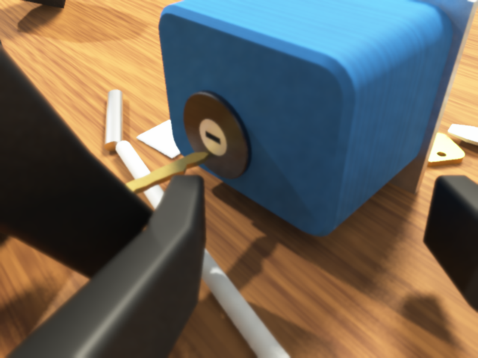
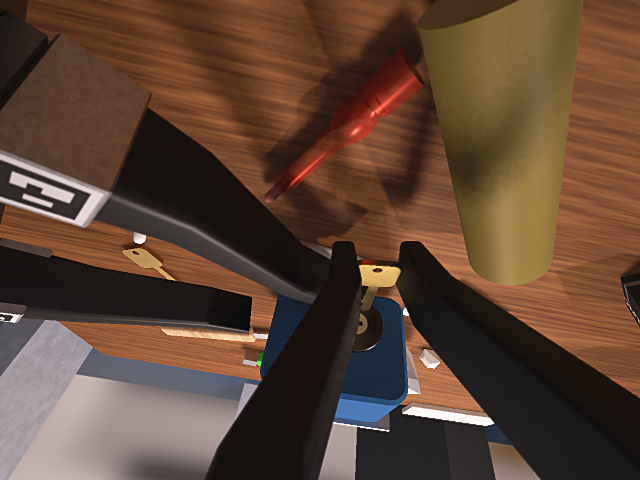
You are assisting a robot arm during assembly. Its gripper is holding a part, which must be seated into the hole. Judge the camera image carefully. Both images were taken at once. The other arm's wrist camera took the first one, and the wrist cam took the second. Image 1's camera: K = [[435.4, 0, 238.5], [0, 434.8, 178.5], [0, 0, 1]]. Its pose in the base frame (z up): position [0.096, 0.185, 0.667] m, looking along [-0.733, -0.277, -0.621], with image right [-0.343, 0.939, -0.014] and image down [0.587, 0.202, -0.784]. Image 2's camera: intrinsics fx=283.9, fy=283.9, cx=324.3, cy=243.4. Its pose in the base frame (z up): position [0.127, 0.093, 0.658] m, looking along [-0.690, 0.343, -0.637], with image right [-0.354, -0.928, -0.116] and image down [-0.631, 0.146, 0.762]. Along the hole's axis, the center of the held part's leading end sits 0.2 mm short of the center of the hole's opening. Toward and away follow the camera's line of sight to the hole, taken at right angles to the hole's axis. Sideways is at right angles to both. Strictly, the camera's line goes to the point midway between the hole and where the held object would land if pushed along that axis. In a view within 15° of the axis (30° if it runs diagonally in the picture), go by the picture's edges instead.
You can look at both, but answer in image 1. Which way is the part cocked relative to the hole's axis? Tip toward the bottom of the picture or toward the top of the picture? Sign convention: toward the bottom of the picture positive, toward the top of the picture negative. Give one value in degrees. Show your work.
Tip at [206, 155]
20 mm back along its center line: [159, 178]
If it were straight, that would be at [158, 182]
The difference has a component of 3.6 px toward the top of the picture
At about 3.27 px/mm, that's 3.6 / 3.27 = 1.1 mm
Its tail end leans asin(1.1 / 20) = 3° that way, so its tip points toward the bottom of the picture
So: 3

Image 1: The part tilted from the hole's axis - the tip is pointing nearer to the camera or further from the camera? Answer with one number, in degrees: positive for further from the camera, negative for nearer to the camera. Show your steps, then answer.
If it were straight, the part would be seen about 59° from end-on
It's seen about 53° from end-on
Its tail end leans 59 - 53 = 6° nearer to the camera, so its tip points further from the camera
So: 6

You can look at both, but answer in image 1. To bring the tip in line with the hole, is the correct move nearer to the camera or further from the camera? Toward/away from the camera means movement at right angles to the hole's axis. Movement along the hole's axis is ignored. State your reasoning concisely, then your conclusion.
Image 1: tip at [206, 155], hole at [212, 137]
Image 2: tip at [363, 309], hole at [355, 322]
Let g be the gap along the axis, d the offset away from image 1's camera, and s the offset downward in image 1
s ≈ 4.0 mm
In image 1 it looks 4.8 mm out along the axis: 0.84 g + 0.55 d - 0.01 s = 4.8
In image 2 it looks 1.3 mm across the axis (right is positive): 0.55 d - 0.83 s = 1.3
Solving: g = 0.3 mm, d = 8.4 mm
So: nearer
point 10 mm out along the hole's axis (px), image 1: [188, 150]
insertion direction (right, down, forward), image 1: [0.70, -0.45, 0.55]
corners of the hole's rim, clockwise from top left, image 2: [349, 319], [362, 321], [362, 325], [349, 324]
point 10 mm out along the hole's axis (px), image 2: [358, 314]
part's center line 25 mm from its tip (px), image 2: [369, 290]
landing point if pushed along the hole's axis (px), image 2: [363, 309]
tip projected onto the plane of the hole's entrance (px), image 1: [206, 155]

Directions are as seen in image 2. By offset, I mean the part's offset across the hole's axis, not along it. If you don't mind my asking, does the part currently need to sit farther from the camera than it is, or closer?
closer

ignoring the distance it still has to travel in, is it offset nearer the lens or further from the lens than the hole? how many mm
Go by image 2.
further from the lens, 9.2 mm
